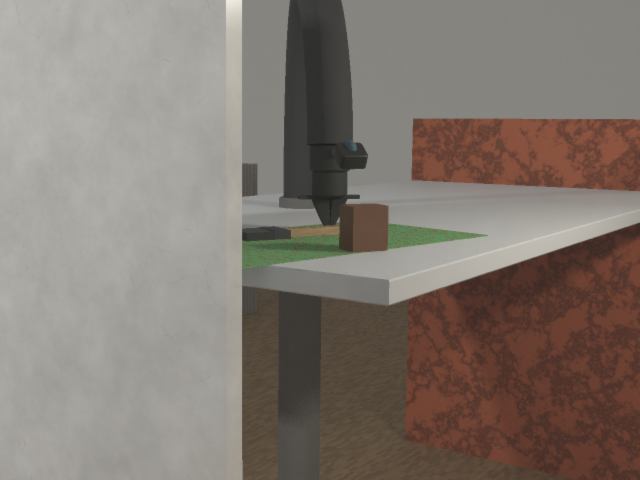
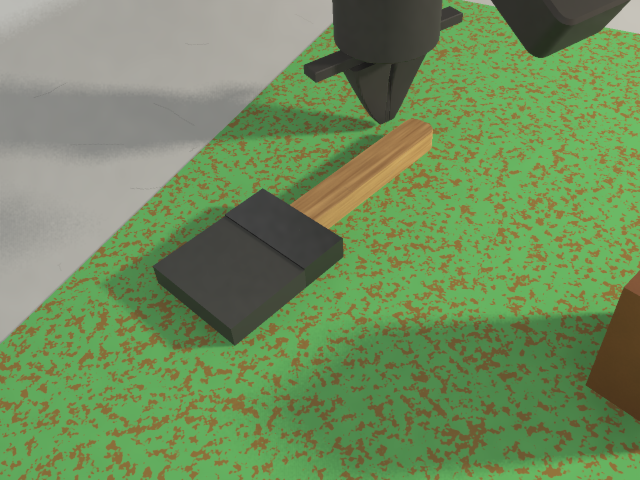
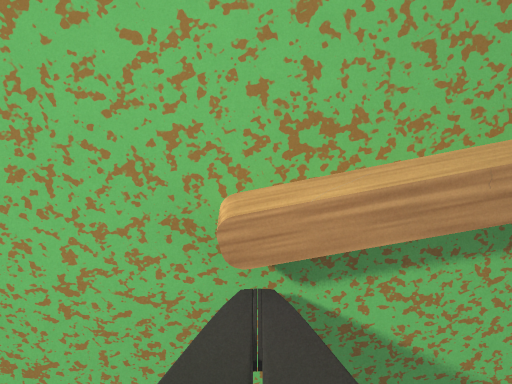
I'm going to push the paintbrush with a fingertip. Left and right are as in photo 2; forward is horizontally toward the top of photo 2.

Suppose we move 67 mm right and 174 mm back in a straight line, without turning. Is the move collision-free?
No.
